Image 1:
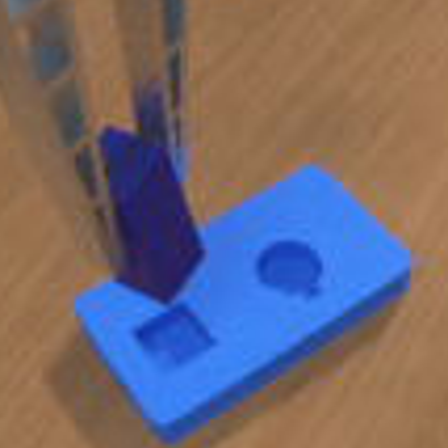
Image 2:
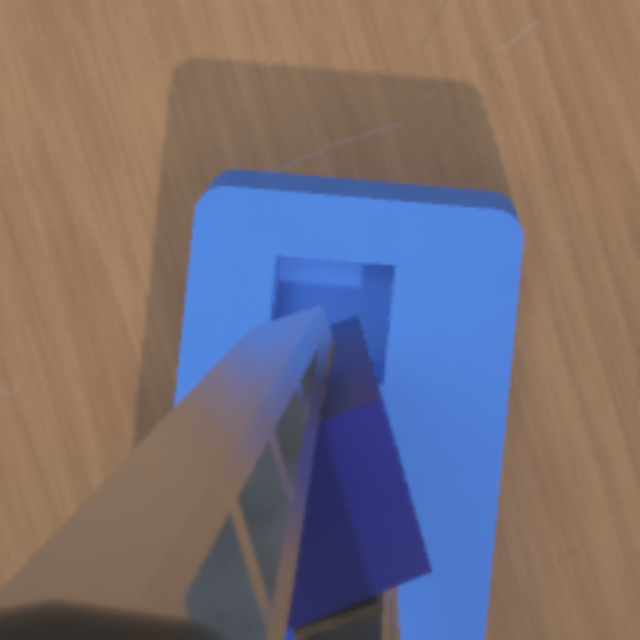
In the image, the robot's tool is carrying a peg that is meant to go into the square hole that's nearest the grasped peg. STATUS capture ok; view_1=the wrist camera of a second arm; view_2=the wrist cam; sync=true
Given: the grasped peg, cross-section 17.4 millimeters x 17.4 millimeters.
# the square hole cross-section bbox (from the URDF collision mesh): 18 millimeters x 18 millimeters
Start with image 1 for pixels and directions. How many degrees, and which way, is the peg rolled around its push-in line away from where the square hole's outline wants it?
22.6° counterclockwise.
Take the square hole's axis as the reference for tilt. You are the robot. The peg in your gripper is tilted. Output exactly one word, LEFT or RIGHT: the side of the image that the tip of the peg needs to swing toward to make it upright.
LEFT
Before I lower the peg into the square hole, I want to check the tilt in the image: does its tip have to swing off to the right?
No
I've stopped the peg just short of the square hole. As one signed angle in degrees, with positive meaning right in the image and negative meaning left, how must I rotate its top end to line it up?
8.3°
